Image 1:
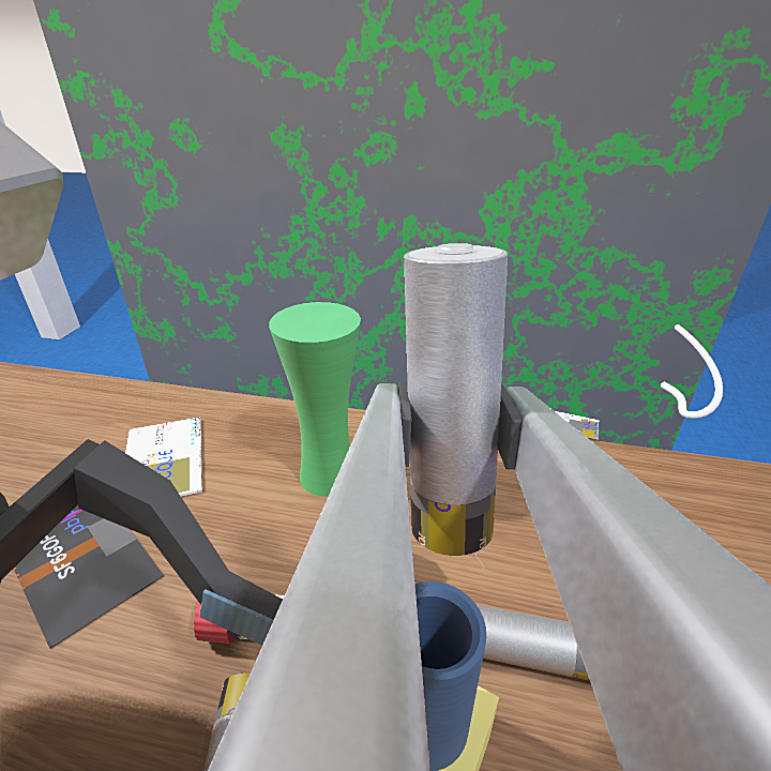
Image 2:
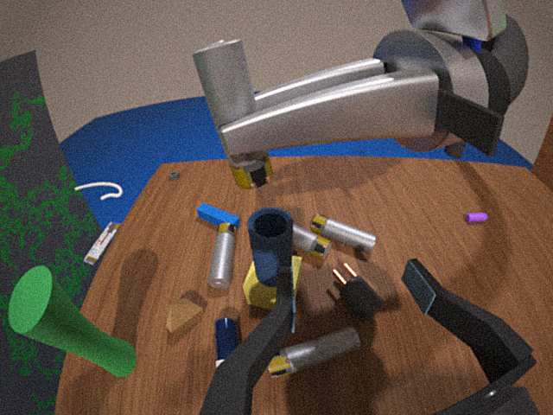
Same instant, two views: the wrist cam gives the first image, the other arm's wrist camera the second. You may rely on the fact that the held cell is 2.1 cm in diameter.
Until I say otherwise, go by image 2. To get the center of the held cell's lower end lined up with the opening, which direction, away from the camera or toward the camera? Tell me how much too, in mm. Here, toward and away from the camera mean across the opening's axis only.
Toward, 2 mm
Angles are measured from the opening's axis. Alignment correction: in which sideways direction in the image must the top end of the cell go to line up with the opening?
Right
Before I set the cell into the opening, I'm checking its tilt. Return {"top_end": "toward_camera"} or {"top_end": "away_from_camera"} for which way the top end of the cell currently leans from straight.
{"top_end": "toward_camera"}
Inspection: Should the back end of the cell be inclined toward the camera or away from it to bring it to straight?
The back end should be inclined 4° away from the camera.
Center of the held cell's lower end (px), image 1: (452, 528)
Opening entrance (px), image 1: (434, 626)
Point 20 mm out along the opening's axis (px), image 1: (438, 582)
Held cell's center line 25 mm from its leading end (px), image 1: (453, 444)
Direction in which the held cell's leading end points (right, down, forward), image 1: [0.05, 0.92, 0.39]
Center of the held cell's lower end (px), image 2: (254, 176)
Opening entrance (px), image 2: (270, 222)
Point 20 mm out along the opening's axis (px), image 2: (268, 197)
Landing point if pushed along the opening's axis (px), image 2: (258, 220)
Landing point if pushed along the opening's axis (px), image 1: (444, 604)
